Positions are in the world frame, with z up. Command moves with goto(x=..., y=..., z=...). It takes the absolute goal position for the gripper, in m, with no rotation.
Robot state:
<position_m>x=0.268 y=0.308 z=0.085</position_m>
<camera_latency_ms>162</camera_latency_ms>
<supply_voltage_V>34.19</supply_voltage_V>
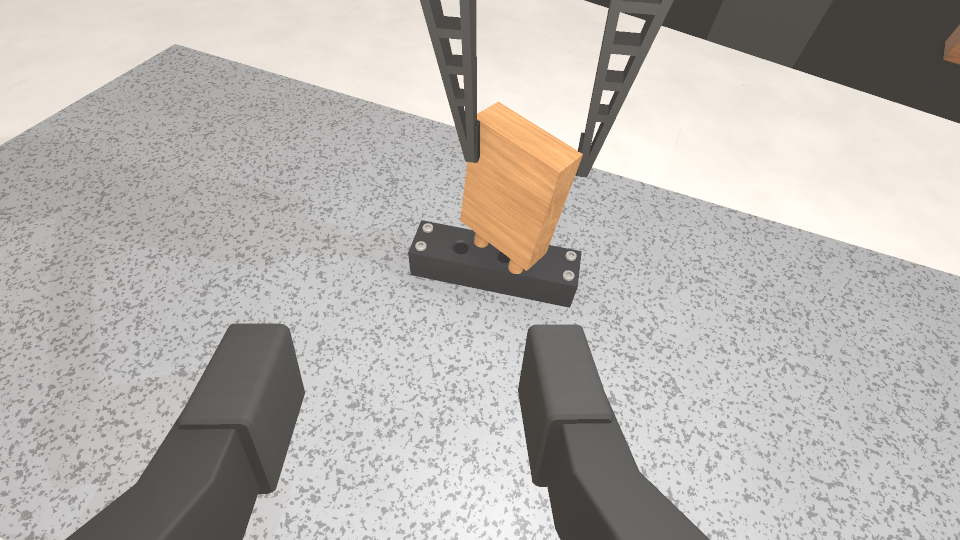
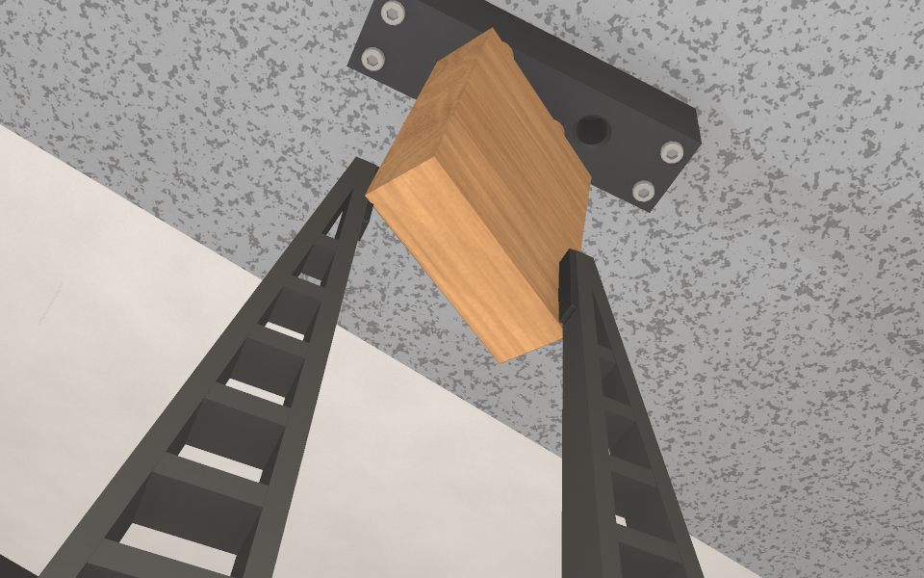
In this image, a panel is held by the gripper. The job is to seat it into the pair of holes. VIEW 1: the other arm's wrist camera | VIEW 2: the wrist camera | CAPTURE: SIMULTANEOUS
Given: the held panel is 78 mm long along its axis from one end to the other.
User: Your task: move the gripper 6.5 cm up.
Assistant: goto(x=0.268, y=0.308, z=0.150)
